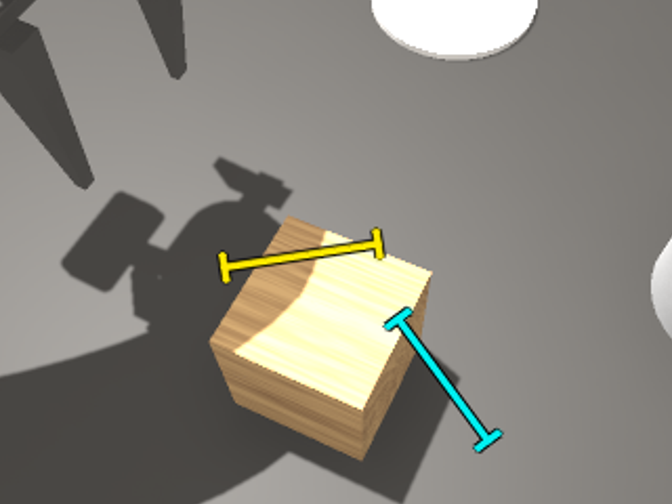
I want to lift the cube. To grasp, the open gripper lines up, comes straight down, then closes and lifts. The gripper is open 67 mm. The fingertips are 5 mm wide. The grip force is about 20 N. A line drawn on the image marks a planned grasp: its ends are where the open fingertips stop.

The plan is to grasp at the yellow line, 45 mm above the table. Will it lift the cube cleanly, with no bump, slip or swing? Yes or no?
No
